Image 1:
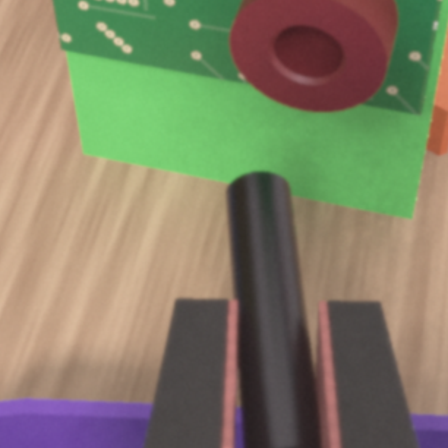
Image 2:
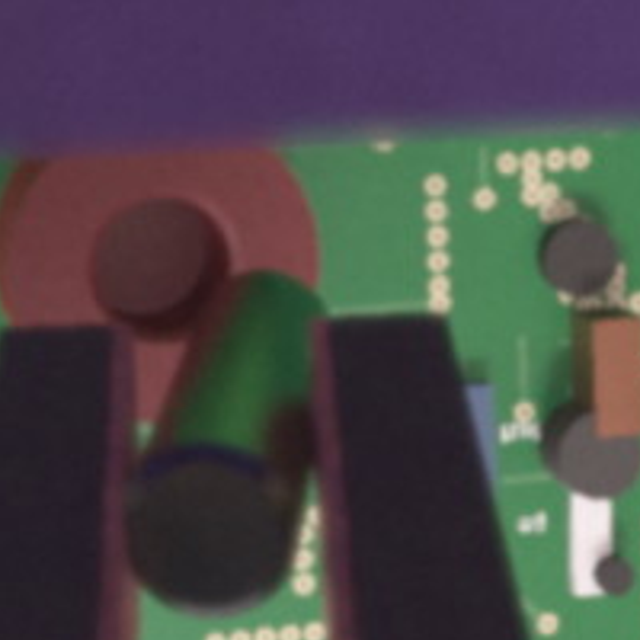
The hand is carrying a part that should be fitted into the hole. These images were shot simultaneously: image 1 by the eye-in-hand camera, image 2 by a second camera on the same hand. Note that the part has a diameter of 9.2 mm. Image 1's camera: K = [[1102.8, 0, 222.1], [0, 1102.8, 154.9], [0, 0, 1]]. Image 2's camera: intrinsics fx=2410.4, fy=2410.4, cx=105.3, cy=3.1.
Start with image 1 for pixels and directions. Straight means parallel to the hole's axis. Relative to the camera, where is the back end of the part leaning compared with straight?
Toward the camera
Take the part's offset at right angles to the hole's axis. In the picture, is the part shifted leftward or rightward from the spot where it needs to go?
It's shifted leftward.
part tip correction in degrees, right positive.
18
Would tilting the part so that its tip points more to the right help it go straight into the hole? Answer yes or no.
yes
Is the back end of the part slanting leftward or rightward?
It slants rightward.
